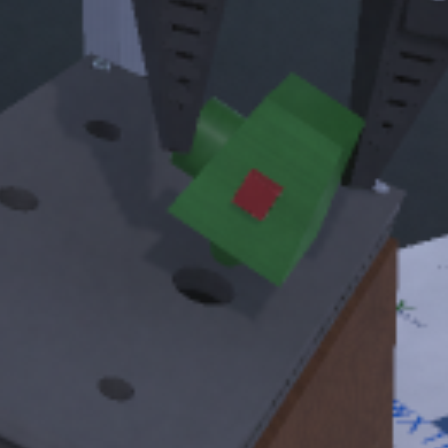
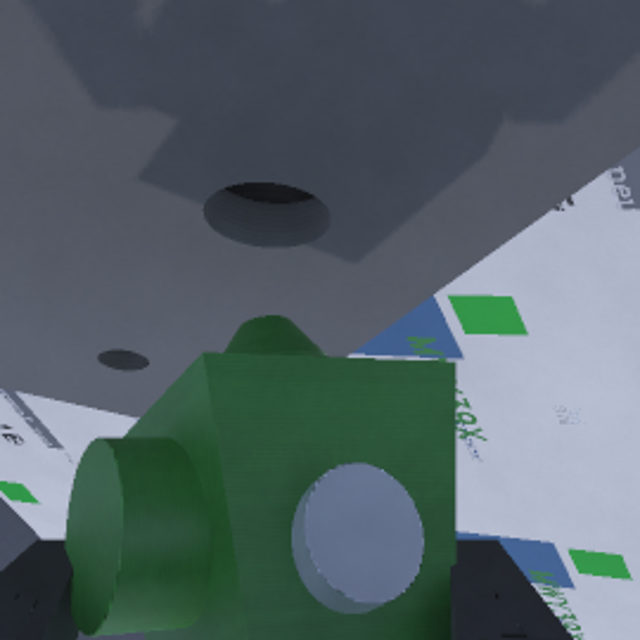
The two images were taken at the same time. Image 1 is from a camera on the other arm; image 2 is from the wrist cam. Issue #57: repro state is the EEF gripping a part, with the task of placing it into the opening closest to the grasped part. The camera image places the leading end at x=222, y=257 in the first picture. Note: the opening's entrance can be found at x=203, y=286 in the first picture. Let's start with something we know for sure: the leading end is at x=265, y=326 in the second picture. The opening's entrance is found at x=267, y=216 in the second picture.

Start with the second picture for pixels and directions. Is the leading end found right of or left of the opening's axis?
Right
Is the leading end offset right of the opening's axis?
Yes
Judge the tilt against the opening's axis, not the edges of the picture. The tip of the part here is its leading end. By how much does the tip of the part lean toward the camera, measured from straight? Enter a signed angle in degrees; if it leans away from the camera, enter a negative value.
2°
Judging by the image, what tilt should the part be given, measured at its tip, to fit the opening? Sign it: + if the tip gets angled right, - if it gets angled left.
12°
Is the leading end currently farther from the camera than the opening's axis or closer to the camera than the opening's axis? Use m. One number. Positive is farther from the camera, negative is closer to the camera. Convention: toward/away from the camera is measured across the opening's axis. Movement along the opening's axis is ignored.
0.004
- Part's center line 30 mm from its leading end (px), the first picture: x=304, y=129
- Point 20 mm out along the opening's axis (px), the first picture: x=234, y=196
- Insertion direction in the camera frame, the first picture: [-0.27, 0.86, 0.44]
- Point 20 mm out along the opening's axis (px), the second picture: x=245, y=421
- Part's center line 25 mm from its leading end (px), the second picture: x=299, y=615
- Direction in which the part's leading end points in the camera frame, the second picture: [-0.17, -0.81, 0.56]
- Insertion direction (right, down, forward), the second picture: [0.03, -0.79, 0.62]
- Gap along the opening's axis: 0.009 m
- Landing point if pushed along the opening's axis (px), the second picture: x=274, y=238
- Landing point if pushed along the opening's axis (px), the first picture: x=208, y=299
